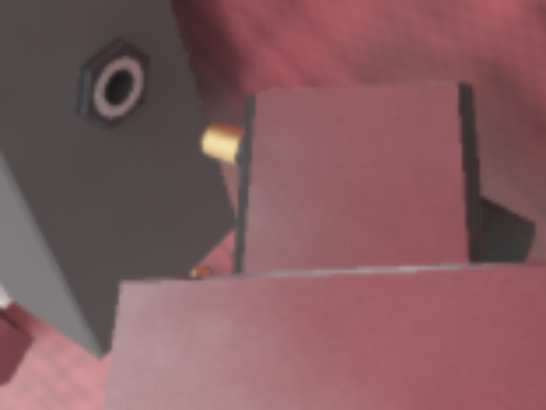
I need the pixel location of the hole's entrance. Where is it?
(119, 87)
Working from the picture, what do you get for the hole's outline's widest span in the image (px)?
41 px
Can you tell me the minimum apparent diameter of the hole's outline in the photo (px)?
27 px
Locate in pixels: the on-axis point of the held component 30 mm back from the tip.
(483, 230)
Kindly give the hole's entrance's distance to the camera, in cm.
12.3 cm
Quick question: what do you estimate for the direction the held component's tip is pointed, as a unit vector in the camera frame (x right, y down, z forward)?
[-0.90, -0.31, 0.31]
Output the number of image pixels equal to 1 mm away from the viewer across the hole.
6.6
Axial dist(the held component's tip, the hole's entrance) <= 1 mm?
No
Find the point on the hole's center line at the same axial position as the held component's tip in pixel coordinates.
(192, 125)
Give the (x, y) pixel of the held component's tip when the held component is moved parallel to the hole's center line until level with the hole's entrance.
(135, 98)
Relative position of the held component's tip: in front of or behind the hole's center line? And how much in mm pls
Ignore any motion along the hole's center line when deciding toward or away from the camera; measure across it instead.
Behind, 3 mm
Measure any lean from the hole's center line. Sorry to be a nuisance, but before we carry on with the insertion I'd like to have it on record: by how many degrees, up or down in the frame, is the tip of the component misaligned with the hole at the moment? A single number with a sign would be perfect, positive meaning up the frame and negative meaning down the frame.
-8°
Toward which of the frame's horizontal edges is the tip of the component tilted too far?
Toward the bottom edge
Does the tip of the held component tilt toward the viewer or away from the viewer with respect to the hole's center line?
Toward
